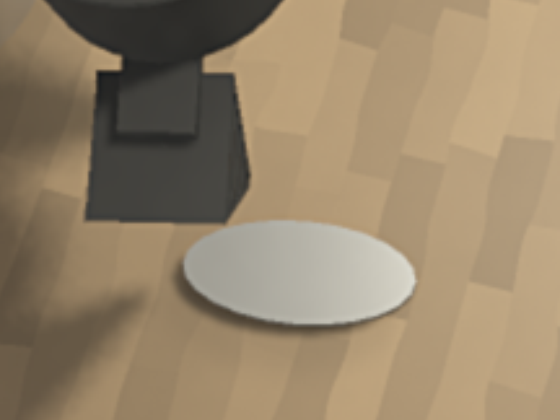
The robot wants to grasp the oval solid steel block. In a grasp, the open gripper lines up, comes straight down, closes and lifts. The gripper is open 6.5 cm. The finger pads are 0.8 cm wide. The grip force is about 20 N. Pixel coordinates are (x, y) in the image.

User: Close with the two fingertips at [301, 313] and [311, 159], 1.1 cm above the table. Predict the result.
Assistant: A finger hits the oval solid steel block on the way in.
